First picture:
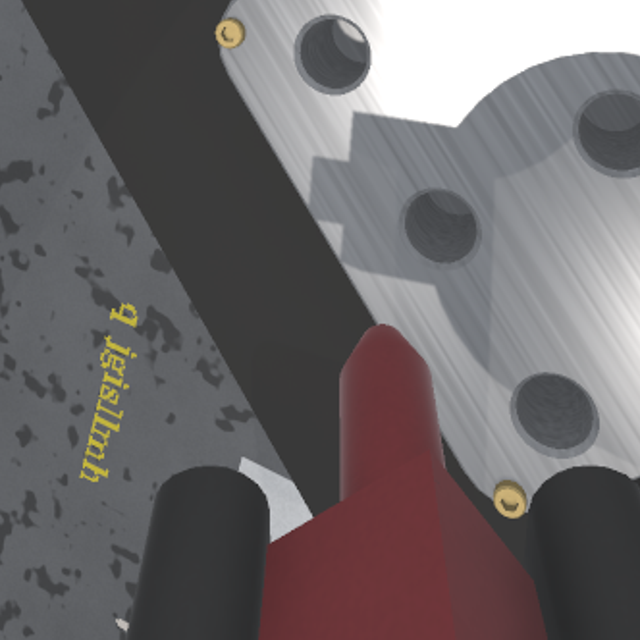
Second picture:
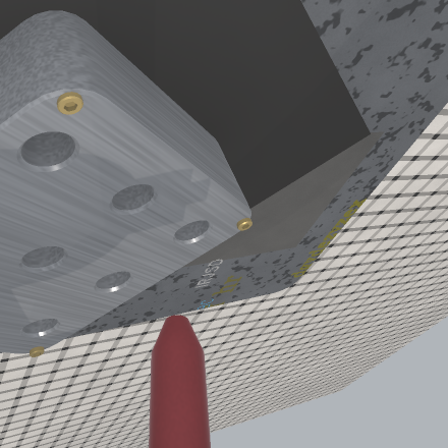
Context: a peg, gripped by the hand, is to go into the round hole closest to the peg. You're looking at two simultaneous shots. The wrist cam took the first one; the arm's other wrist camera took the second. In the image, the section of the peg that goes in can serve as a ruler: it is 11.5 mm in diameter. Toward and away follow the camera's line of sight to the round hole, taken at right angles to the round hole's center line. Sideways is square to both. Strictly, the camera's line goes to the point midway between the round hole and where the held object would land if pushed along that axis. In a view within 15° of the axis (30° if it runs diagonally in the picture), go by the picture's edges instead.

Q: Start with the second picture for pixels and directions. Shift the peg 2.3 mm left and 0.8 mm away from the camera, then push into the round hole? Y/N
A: No. Tilt the peg's tail end 15 deg right and 11 deg away from the camera, pivoting on its leading end. Then make that move, and slide it straight in.
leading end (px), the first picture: (382, 342)
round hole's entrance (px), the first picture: (439, 229)
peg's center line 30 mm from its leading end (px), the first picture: (400, 567)
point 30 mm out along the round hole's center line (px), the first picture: (404, 322)
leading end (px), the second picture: (176, 321)
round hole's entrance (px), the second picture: (134, 200)
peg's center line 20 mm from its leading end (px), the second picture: (179, 431)
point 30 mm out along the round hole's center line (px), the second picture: (163, 308)
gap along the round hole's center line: 33.8 mm
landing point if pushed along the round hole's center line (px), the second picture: (141, 196)
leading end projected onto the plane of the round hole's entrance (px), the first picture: (426, 233)
